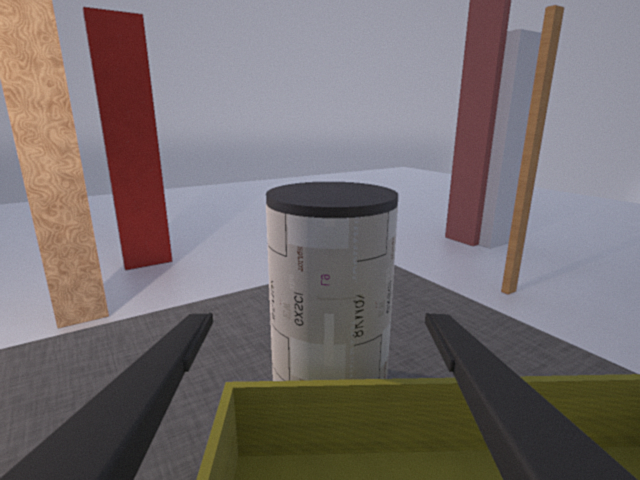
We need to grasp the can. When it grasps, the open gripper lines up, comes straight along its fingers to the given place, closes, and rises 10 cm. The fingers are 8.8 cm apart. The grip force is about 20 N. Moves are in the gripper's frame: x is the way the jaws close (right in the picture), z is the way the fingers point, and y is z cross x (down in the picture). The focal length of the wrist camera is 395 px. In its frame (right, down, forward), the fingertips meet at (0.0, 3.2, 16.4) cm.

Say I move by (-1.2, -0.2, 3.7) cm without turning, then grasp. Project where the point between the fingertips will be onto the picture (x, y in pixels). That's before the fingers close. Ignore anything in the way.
(295, 278)

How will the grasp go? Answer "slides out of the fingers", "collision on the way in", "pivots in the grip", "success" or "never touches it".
collision on the way in

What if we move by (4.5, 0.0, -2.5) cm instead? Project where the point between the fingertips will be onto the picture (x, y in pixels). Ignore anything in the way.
(445, 352)

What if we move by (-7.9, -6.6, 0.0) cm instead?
(102, 155)

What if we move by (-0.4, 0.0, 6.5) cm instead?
(311, 261)

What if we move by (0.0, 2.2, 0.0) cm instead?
(319, 362)

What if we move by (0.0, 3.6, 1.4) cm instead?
(319, 371)

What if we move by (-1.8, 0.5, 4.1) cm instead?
(284, 287)

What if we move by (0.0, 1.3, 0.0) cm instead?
(319, 343)

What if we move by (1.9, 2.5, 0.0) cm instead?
(363, 369)
